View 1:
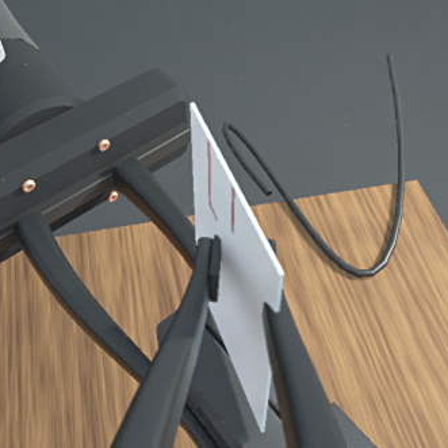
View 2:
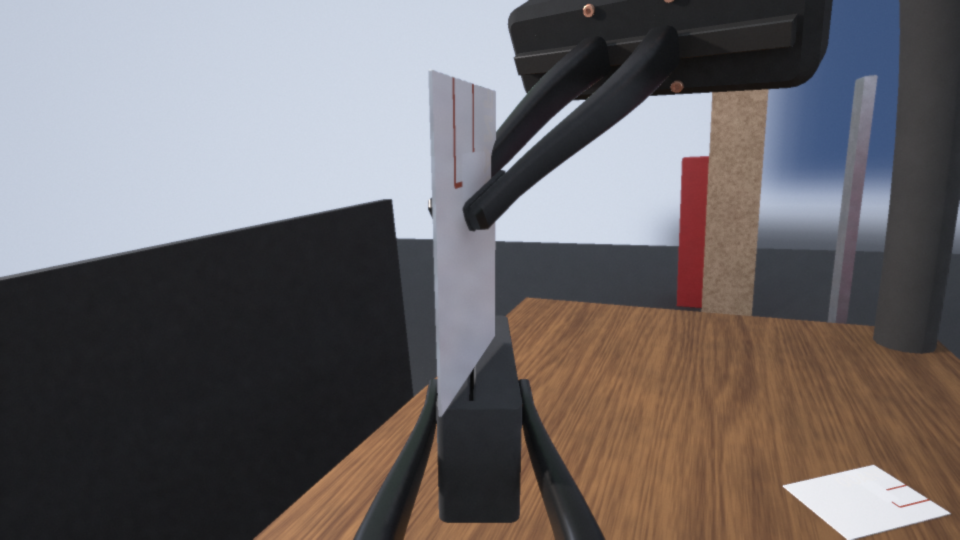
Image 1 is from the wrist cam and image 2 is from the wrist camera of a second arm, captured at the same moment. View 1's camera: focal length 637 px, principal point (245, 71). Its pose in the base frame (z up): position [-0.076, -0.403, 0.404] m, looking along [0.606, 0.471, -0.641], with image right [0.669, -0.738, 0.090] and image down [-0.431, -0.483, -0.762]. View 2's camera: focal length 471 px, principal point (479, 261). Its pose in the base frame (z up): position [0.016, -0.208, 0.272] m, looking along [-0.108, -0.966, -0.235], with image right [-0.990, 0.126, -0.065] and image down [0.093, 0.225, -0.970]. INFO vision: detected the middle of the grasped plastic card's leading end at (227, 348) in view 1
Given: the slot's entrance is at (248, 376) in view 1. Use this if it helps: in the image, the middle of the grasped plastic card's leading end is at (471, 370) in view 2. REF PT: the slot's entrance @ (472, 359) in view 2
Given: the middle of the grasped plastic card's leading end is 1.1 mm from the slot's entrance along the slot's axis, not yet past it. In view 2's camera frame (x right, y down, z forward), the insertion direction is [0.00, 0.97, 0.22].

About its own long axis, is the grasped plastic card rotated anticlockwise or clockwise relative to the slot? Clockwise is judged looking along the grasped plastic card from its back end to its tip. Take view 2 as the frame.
Clockwise
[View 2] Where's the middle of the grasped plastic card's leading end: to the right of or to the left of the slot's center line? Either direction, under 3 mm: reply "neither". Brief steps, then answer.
Tip at (471, 370), slot at (472, 359)
Gap along the axis ≈ 1.1 mm
Pushed straight in, it lands at (471, 373)
Its miss has a component of 1.3 px to the left
Scale that way ≈ 3.04 px/mm
Offset = 1.3 / 3.04 = 0.4 mm
So: neither
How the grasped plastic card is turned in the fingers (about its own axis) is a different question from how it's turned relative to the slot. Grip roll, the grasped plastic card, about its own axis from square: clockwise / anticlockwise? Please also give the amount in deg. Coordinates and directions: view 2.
Anticlockwise, 24 degrees
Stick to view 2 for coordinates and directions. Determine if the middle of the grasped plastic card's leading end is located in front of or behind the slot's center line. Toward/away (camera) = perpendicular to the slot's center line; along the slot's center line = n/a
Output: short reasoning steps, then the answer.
View 2: tip at (471, 370), slot at (472, 359)
View 1: tip at (227, 348), slot at (248, 376)
Let g be the gap along the axis, d the offset away from view 2's camera, and s the offset to the right in view 2
s ≈ -0.4 mm
In view 2 it looks -3.4 mm out along the axis: 0.91 g + 0.42 d = -3.4
In view 1 it looks 7.1 mm out along the axis: 0.37 g - 0.61 d - 0.7 s = 7.1
Solving: g = 1.1 mm, d = -10.5 mm
So: In front
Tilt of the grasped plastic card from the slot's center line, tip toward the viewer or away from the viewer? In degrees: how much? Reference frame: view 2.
Away, 2 degrees
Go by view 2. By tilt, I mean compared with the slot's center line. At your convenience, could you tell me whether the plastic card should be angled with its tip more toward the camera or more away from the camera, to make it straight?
Toward
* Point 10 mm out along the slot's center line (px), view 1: (249, 363)
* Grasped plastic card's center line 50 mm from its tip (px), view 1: (229, 262)
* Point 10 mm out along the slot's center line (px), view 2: (472, 331)
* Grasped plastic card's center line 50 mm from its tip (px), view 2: (469, 214)
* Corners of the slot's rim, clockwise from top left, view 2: (471, 330), (475, 330), (473, 398), (468, 398)
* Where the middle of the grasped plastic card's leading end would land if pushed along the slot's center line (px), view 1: (227, 350)
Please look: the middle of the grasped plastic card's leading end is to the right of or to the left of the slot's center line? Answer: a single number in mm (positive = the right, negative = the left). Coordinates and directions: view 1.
-7.3
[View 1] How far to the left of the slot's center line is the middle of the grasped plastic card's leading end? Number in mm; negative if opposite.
7.3
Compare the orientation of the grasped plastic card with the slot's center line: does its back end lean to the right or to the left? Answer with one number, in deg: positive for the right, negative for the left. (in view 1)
-1
